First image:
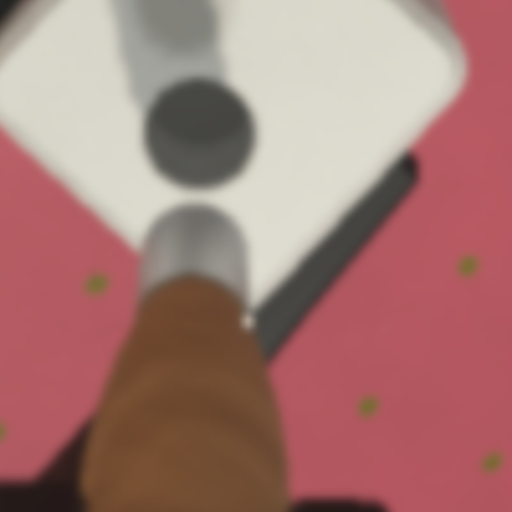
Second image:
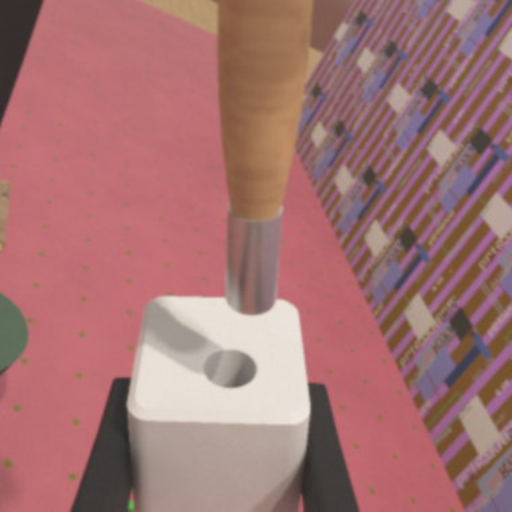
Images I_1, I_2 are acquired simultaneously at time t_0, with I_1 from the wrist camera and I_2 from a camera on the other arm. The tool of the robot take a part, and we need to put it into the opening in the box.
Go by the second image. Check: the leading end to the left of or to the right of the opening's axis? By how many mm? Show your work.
Leading end at (250, 299), opening at (229, 367)
Gap along the axis ≈ 15.4 mm
Pushed straight in, it lands at (246, 381)
Its miss has a component of 17.2 px to the right
Scale that way ≈ 6.68 px/mm
Offset = 17.2 / 6.68 = 2.6 mm
Answer: Right, 2.6 mm
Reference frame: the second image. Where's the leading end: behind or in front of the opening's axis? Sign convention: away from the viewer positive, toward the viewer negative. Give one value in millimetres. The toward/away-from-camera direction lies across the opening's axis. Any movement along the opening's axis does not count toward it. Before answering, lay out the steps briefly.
The second image: leading end at (250, 299), opening at (229, 367)
The first image: leading end at (194, 253), opening at (199, 134)
Let g be the gap along the axis, d the offset away from the second image's camera, and s the offset to the right in the second image
s ≈ 2.6 mm
In the second image it looks 9.0 mm out along the axis: 0.71 g + 0.7 d - 0.01 s = 9.0
In the first image it looks 7.6 mm out along the axis: 0.25 g - 0.71 d + 0.65 s = 7.6
Solving: g = 15.5 mm, d = -2.9 mm
Answer: -2.9
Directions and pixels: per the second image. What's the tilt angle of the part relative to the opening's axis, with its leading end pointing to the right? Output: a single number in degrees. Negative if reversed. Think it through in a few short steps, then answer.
Leading end at (250, 299)
30 mm back along its center line: (260, 97)
If it were straight, that would be at (260, 97)
The difference has a component of 0.0 px to the left
At about 8.49 px/mm, that's 0.0 / 8.49 = 0.0 mm
Its tail end leans asin(0.0 / 30) = 0° that way
Answer: 0
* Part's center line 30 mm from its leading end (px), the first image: (188, 425)
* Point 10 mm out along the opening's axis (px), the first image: (197, 173)
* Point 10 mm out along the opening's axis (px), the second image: (231, 315)
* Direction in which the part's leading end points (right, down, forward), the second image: [-0.02, 0.89, 0.45]
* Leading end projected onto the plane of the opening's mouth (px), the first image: (197, 187)
